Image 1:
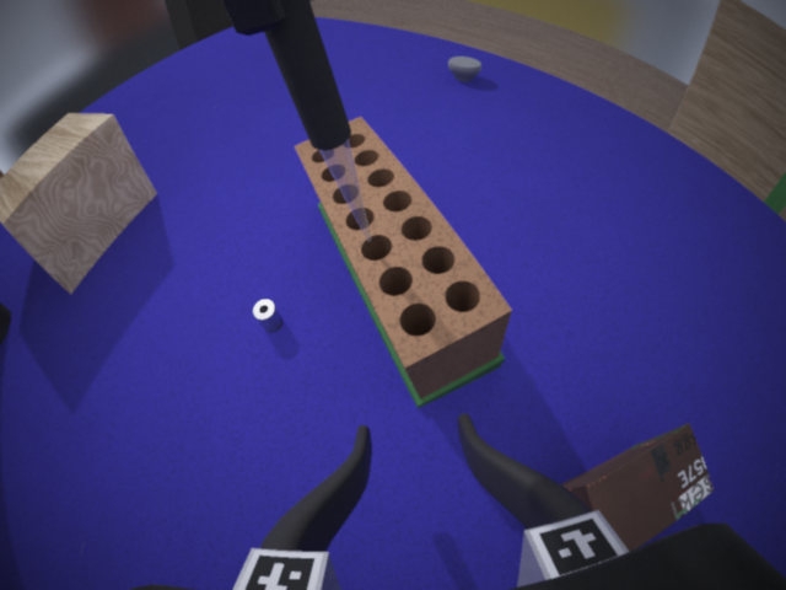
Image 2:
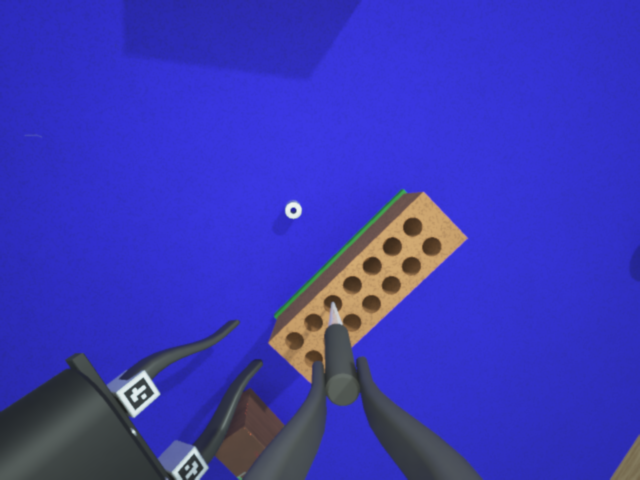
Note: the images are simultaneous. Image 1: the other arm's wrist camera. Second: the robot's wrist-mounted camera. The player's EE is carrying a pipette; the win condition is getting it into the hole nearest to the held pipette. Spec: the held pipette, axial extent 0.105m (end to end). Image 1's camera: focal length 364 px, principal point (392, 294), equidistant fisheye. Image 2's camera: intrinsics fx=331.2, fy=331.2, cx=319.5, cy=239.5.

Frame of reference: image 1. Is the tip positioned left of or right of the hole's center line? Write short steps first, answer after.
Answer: Tip at (369, 240), hole at (376, 247)
Gap along the axis ≈ 4.9 mm
Pushed straight in, it lands at (371, 246)
Its miss has a component of 4.0 px left
Scale that way ≈ 2.38 px/mm
Offset = 4.0 / 2.38 = 1.7 mm
Answer: left
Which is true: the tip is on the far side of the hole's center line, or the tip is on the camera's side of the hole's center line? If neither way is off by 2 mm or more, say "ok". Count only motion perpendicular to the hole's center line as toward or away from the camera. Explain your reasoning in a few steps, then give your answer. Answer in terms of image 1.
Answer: Image 1: tip at (369, 240), hole at (376, 247)
Image 2: tip at (332, 303), hole at (332, 304)
Let g be the gap along the axis, d the offset away from image 1's camera, and s the offset to the right in image 1
s ≈ -1.7 mm
In image 1 it looks 3.8 mm out along the axis: 0.62 g + 0.79 d + 0.01 s = 3.8
In image 2 it looks -0.4 mm out along the axis: 0.31 g - 0.49 d + 0.82 s = -0.4
Solving: g = 4.8 mm, d = 1.0 mm
Answer: ok
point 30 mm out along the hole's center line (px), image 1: (359, 198)
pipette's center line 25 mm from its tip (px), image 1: (354, 198)
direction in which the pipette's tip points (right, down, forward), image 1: [0.17, 0.47, 0.87]
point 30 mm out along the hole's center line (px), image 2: (334, 319)
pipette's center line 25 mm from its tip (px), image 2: (334, 316)
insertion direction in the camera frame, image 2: [0.00, -0.12, 0.99]
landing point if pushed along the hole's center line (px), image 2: (332, 301)
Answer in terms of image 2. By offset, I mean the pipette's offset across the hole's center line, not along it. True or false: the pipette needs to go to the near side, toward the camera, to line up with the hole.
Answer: False
